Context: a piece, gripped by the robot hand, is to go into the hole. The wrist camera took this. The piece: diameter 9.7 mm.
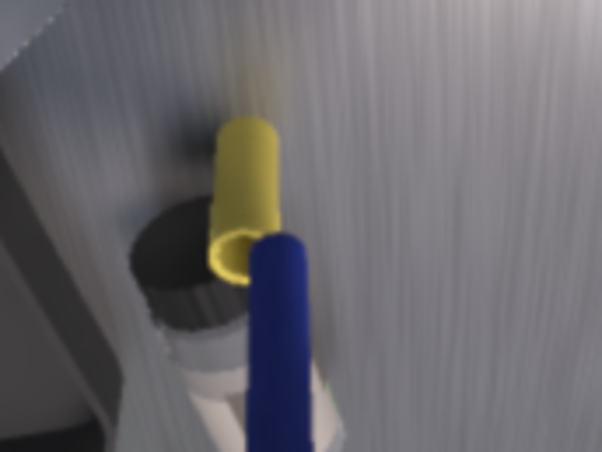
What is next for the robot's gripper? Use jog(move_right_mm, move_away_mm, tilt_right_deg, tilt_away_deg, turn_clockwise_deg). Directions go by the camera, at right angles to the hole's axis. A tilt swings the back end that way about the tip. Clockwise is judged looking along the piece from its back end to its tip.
jog(-5.9, 10.2, 0, 0, 0)
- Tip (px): [278, 254]
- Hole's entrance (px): [244, 257]
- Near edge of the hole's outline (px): [244, 236]
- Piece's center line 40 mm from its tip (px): [279, 442]
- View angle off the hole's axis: 41°
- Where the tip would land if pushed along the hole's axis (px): [277, 214]
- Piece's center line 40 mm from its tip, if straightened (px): [280, 443]
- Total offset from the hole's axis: 1.18 cm
